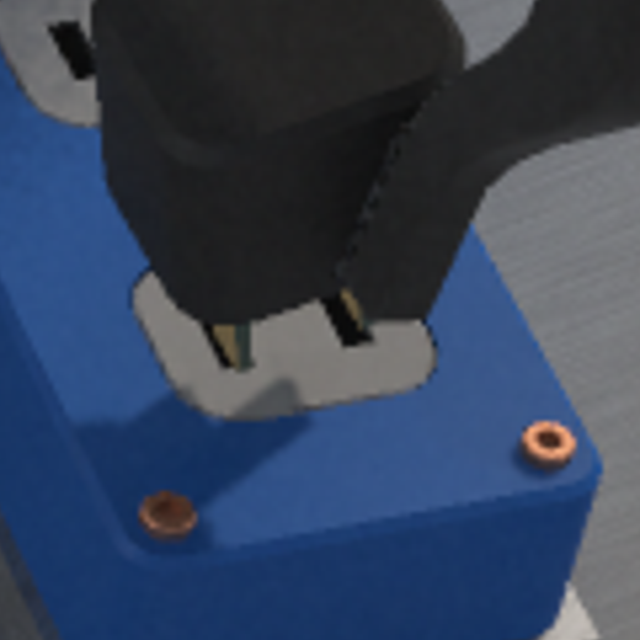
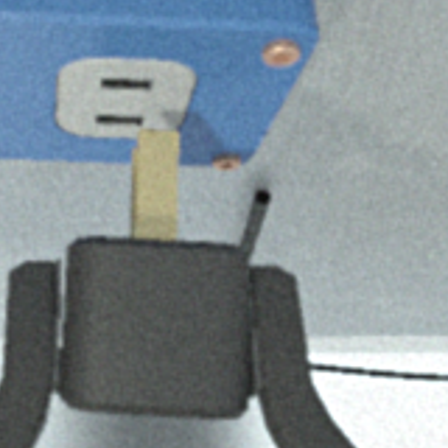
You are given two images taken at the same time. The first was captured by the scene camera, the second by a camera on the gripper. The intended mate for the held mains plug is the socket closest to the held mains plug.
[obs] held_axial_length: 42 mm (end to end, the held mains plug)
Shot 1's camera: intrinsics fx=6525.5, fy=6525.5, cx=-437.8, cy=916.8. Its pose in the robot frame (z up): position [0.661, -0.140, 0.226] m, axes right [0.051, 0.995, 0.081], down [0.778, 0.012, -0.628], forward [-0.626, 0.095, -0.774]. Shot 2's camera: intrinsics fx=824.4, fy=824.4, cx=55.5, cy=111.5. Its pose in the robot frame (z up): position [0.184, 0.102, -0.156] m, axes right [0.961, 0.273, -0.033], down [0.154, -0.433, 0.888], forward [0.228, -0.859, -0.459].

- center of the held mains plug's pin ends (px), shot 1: x=294, y=329
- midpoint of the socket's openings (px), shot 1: x=284, y=326
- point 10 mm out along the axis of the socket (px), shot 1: x=301, y=252
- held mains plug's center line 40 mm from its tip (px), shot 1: x=277, y=37
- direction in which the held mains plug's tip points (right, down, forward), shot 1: [0.13, 0.59, 0.80]
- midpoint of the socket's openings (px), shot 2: x=122, y=103
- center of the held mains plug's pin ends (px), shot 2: x=154, y=139
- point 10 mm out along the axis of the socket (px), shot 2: x=123, y=158
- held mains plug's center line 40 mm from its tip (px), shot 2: x=147, y=394
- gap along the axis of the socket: 5.5 mm
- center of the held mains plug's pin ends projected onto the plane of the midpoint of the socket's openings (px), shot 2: x=153, y=110
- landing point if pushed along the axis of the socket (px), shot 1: x=284, y=369

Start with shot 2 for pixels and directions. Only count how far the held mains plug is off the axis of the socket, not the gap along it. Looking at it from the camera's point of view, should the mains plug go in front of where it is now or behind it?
front

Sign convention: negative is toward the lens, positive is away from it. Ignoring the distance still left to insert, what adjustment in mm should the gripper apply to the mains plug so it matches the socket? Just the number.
-2.7

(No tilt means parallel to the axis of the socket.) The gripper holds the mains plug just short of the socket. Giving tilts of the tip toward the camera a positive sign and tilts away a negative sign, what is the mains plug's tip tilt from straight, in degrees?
+12.0°

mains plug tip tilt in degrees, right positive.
2.5

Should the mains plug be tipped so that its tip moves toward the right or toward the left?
Its tip should move toward the left.

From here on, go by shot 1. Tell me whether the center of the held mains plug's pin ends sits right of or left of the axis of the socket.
right

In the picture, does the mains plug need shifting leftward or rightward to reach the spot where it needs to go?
It needs shifting leftward.

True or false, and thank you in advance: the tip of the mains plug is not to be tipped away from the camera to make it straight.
True

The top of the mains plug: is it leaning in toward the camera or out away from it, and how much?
In toward the camera, 5.5 degrees
